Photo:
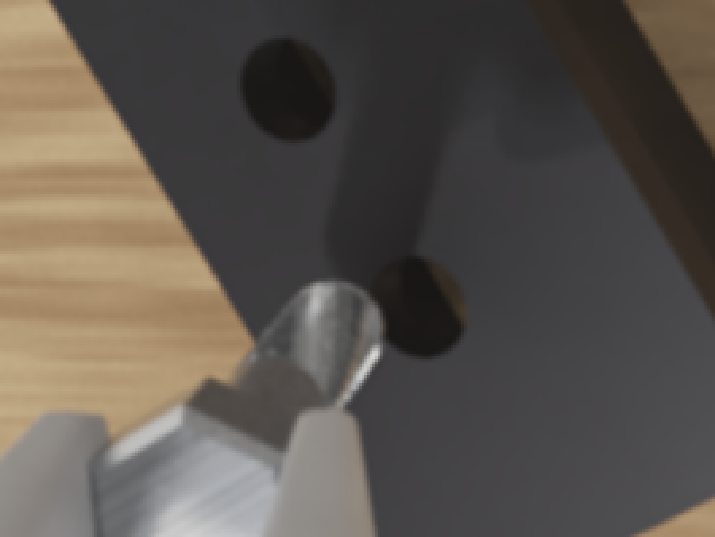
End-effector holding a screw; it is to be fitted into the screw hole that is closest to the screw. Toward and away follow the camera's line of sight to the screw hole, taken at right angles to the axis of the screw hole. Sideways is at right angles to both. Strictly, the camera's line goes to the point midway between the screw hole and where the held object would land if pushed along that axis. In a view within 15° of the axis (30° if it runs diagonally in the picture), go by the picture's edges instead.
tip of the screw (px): (335, 326)
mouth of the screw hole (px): (418, 307)
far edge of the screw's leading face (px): (297, 353)
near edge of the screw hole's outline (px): (457, 282)
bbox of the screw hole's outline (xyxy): [369, 256, 467, 358]
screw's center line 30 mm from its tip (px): (218, 481)
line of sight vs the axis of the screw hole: 34°
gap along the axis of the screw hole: 5.8 mm
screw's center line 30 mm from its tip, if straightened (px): (98, 477)
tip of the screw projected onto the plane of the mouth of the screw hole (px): (371, 303)

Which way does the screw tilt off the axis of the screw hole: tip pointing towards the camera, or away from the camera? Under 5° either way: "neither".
away

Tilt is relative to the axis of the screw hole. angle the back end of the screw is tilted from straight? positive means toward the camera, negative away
+13°

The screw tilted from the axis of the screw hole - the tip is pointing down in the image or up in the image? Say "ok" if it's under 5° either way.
up

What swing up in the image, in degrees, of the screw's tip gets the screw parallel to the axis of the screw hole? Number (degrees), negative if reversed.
-9

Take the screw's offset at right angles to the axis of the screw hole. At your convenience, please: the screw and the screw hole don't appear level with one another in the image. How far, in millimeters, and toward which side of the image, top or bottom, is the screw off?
Toward the top, 2.4 mm

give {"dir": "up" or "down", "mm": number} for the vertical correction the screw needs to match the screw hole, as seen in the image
{"dir": "down", "mm": 2.4}

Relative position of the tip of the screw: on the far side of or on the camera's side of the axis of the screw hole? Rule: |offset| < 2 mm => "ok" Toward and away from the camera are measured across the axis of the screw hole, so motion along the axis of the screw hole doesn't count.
far side
